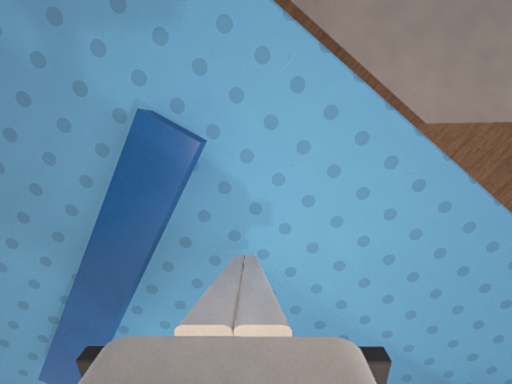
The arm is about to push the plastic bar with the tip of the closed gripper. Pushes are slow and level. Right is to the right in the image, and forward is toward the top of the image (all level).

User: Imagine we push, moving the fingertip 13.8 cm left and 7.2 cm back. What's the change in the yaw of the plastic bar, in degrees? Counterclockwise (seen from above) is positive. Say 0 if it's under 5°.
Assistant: -14
